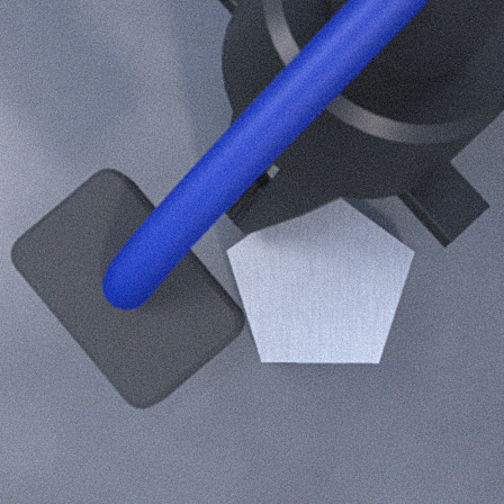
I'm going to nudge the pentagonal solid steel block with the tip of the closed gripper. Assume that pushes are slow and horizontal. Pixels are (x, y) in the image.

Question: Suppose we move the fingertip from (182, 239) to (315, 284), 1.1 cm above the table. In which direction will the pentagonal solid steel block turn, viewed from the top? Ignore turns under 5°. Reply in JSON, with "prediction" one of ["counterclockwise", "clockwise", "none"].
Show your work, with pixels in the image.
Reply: In the image, it goes mostly right.
The center of mass is at (319, 283).
The push's line passes through the center of mass.
Pushing right, through the center of mass, slides it with almost no turn.
Answer: {"prediction": "none"}
